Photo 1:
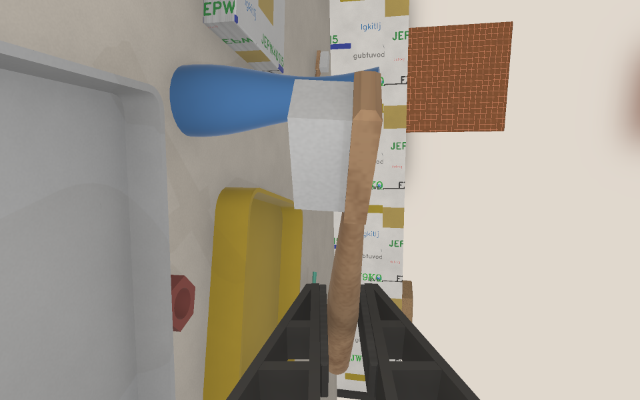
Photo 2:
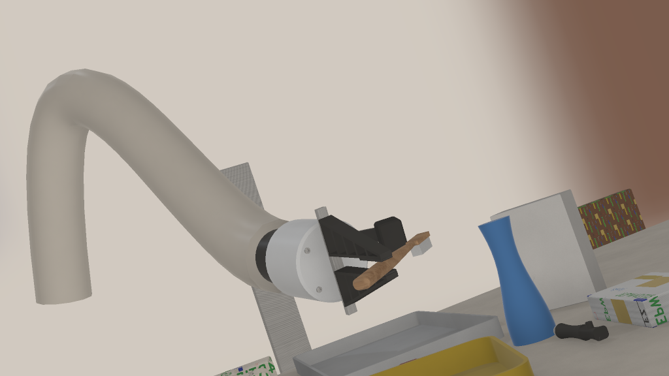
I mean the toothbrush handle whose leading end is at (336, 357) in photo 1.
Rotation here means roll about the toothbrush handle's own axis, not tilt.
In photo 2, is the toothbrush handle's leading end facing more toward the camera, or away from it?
toward
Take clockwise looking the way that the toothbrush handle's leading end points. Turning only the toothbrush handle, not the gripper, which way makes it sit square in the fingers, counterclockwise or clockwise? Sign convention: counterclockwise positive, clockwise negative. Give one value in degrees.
5
